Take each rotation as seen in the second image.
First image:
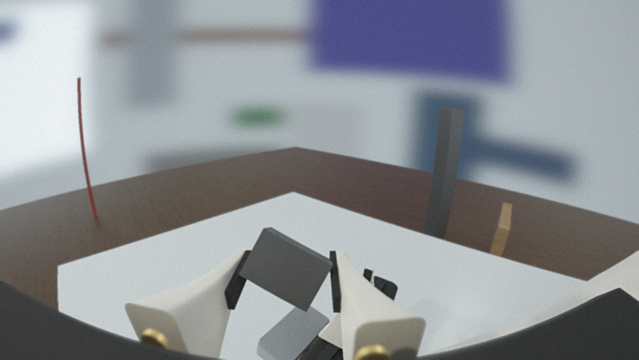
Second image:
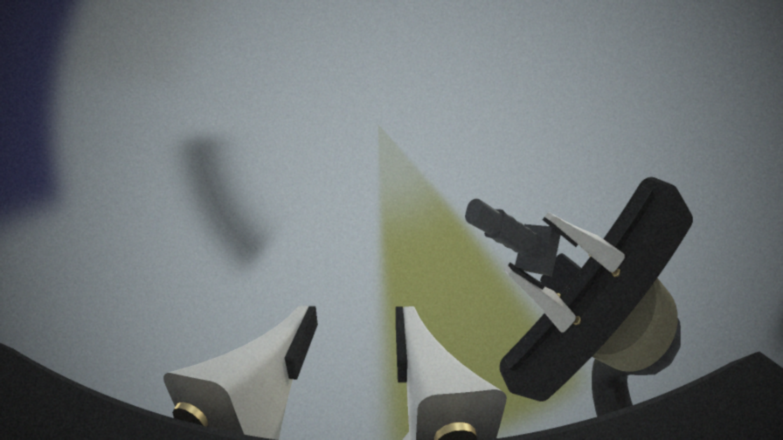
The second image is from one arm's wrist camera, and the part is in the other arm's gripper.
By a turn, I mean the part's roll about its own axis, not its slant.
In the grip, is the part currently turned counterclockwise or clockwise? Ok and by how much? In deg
Counterclockwise, 29°

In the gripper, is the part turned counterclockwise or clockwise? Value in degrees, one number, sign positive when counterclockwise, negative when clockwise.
29
